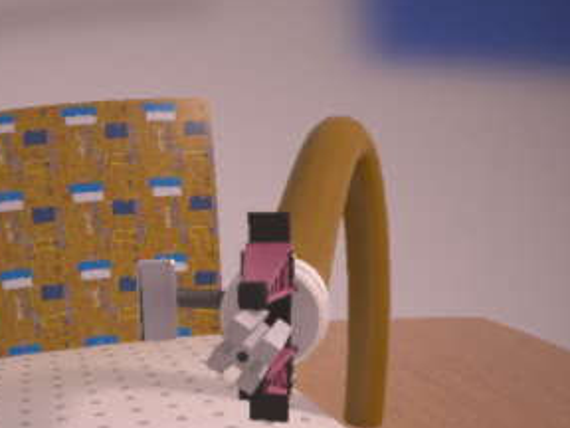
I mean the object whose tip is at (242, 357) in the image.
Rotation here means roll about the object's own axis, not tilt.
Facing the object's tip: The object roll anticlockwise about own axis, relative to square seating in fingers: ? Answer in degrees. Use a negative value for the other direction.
-32

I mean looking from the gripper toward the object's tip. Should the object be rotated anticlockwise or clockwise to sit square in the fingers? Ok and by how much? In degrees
Clockwise, 32°

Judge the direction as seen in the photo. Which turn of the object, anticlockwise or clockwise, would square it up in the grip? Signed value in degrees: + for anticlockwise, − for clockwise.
32

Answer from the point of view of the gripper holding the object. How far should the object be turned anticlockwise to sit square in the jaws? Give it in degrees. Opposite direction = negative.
-32
